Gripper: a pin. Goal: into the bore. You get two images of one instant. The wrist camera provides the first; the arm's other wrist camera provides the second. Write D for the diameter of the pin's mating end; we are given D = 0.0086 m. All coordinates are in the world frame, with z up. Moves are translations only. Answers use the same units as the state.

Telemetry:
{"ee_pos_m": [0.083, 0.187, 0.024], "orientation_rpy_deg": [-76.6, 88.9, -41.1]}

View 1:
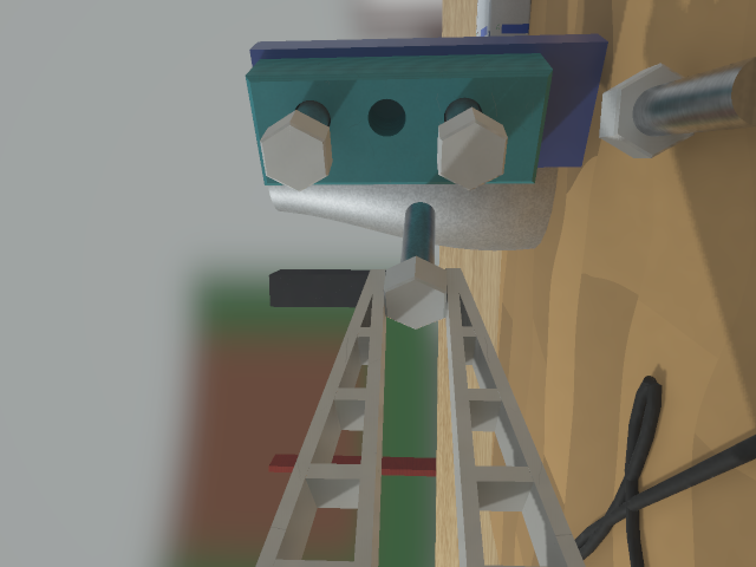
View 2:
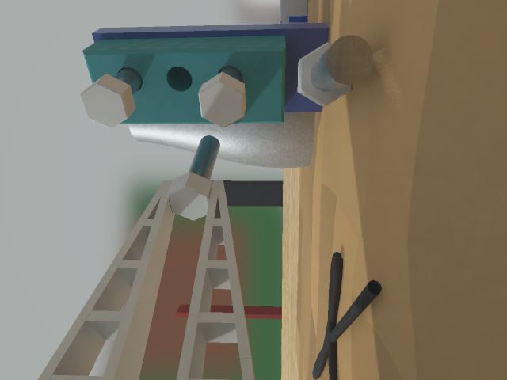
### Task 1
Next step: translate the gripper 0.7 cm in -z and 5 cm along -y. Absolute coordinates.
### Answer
[0.083, 0.137, 0.017]
